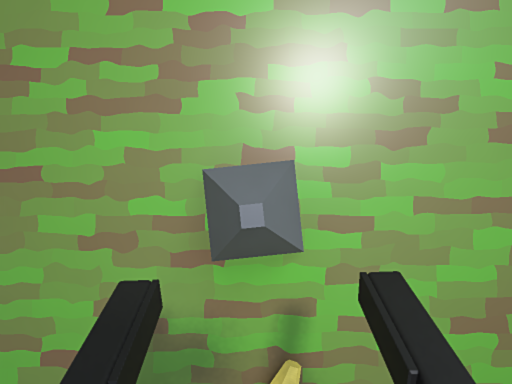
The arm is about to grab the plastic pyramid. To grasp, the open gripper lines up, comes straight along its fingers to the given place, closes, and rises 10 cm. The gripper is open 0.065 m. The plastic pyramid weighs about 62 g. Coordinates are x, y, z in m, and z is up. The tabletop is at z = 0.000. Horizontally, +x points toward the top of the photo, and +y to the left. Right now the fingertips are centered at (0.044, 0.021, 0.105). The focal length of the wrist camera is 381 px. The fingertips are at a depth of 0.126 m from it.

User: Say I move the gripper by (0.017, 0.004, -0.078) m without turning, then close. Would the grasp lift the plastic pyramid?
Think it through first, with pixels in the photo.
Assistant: Open fingertips: (190, 222) and (312, 218)
Their height above the table: 0.027 m
Way in: clear.
The fingers overlap it by 0.023 m from their tips.
Width at the pads: 0.033 m
Once gripped, the pads press on it about 25° from head-on.
Weight: about 62 g
Center of mass: (252, 211)
The pads can hold that.
Answer: Yes.
